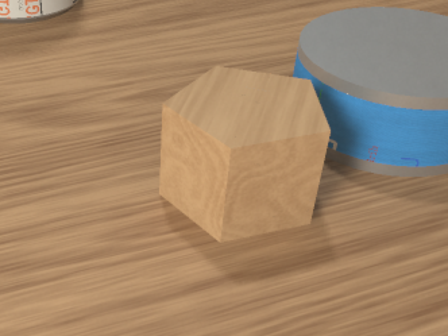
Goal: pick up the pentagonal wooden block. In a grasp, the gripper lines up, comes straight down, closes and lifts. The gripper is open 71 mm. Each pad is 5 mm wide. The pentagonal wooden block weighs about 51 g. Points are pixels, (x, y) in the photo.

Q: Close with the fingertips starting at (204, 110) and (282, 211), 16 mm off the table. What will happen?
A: It's held firmly, and lifts cleanly.
